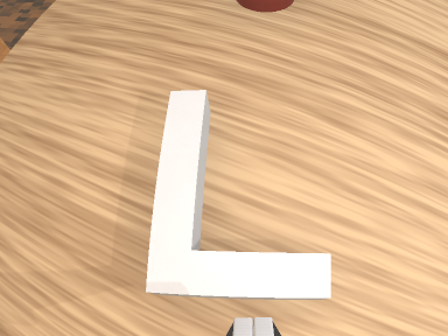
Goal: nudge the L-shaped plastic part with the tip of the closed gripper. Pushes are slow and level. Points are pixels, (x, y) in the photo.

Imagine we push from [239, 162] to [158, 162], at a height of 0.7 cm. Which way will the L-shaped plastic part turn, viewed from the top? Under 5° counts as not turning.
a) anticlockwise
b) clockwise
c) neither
a

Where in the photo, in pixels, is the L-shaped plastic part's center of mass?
[208, 219]
